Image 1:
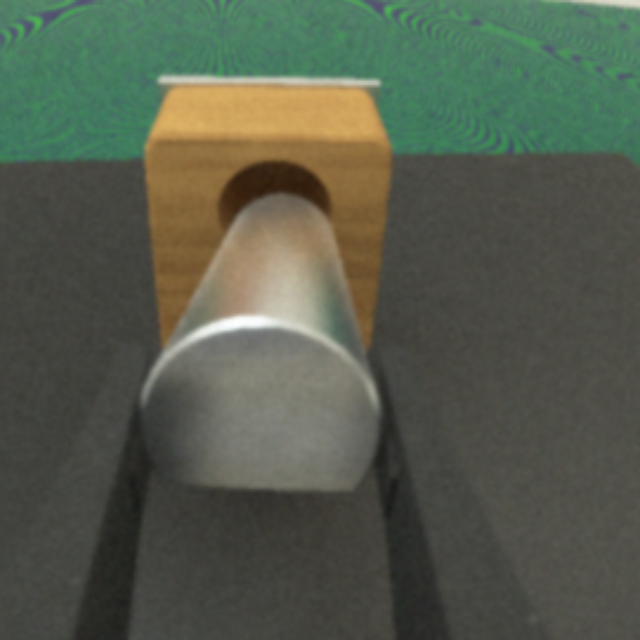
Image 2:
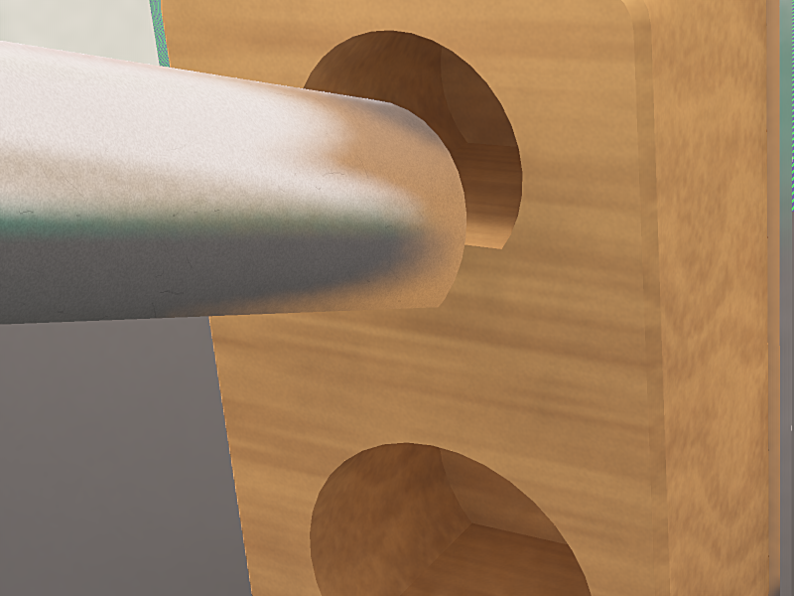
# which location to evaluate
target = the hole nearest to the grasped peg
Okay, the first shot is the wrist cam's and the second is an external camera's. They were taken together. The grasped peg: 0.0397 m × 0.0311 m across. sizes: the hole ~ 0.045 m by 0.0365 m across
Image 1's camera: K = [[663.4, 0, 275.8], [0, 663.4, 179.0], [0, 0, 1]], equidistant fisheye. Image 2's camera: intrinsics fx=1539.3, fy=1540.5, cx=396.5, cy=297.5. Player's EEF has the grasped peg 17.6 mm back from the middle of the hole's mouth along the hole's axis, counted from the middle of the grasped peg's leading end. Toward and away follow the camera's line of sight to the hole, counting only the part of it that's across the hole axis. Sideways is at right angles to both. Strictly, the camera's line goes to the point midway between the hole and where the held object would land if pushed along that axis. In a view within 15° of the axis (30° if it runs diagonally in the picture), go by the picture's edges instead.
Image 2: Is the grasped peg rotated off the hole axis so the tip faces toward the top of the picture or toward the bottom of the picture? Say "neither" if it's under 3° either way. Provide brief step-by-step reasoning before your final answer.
Tip at (363, 223)
50 mm back along its center line: (149, 214)
If it were straight, that would be at (167, 347)
The difference has a component of 121.6 px toward the top of the picture
At about 7.43 px/mm, that's 121.6 / 7.43 = 16.4 mm
Its back end leans asin(16.4 / 50) = 19° that way, so its tip points toward the bottom of the picture
Answer: Down

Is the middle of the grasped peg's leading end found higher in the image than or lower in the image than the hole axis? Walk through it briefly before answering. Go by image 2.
Tip at (363, 223), hole at (404, 161)
Gap along the axis ≈ 17.6 mm
Pushed straight in, it lands at (419, 189)
Its miss has a component of 31.8 px toward the bottom of the picture
Scale that way ≈ 5.91 px/mm
Offset = 31.8 / 5.91 = 5.4 mm
Answer: Lower

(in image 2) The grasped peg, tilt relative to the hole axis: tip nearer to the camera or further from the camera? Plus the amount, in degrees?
Further, 9°
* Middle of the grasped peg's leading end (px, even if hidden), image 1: (281, 246)
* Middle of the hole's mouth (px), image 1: (274, 211)
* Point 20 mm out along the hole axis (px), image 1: (275, 238)
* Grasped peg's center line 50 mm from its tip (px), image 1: (277, 280)
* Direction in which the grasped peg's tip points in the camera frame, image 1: [0.03, -0.11, 0.99]
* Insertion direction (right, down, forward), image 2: [0.52, -0.37, 0.77]
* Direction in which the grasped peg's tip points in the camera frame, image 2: [0.56, -0.02, 0.83]
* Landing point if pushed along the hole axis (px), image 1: (280, 222)

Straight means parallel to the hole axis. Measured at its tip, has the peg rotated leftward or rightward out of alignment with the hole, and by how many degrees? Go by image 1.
Rightward, 2°

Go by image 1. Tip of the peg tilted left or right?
Right
